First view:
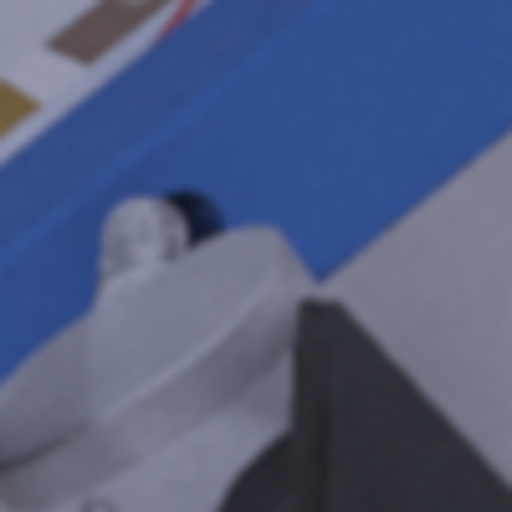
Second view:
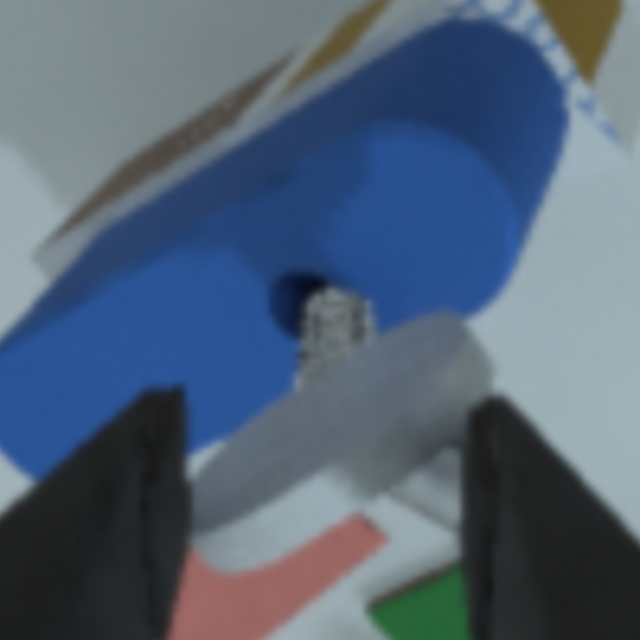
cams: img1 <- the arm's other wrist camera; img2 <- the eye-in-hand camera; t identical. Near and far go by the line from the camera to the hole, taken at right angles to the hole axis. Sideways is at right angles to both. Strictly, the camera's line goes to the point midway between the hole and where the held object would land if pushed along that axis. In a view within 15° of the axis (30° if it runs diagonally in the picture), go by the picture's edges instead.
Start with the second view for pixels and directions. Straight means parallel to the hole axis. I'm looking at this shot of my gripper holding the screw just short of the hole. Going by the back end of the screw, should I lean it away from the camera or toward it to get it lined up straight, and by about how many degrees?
Away from the camera, 16°
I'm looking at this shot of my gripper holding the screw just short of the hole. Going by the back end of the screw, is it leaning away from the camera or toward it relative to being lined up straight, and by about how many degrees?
Toward the camera, 16°
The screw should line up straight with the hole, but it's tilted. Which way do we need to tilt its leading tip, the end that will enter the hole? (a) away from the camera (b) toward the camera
b
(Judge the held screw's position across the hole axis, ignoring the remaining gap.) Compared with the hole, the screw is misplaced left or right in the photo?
Right
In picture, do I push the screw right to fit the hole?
No
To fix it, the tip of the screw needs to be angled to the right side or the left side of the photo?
It needs to be angled to the right side.
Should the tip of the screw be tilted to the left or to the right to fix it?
The tip should be tilted to the right.
